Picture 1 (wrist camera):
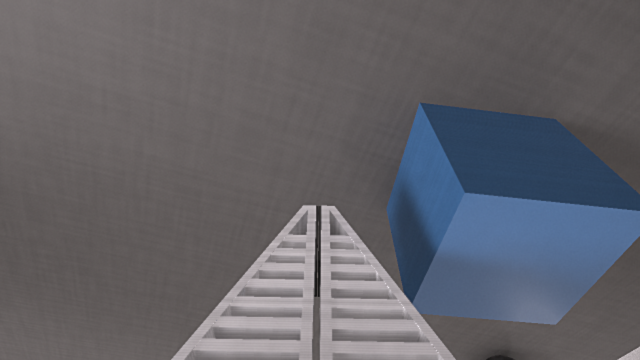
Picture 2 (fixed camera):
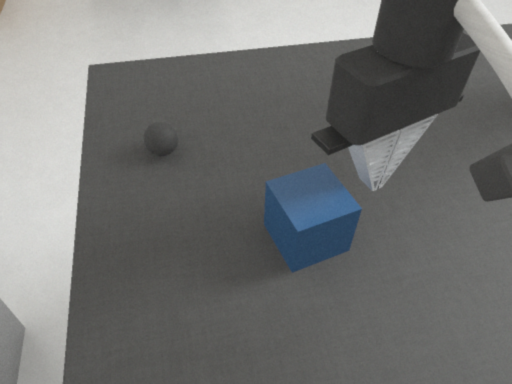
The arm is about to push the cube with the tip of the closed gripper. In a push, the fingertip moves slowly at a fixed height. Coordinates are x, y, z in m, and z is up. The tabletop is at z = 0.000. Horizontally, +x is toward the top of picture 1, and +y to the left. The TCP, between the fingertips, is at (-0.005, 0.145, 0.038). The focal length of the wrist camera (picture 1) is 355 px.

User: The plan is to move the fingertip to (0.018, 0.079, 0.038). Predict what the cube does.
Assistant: It slides, and turns clockwise by about 40° (seen from above).

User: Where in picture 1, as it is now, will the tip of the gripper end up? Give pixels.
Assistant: (532, 171)

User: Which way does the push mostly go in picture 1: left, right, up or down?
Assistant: right

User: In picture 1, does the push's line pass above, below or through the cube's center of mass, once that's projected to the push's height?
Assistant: Above it

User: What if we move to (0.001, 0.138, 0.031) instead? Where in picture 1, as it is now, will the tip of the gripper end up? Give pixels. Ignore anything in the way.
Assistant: (338, 198)

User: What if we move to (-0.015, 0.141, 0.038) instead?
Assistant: (328, 243)

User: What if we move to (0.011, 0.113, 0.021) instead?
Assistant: (406, 159)

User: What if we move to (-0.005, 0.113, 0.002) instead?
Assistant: (392, 165)

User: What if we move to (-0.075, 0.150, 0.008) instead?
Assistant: (309, 279)

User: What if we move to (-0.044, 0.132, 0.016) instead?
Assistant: (347, 252)
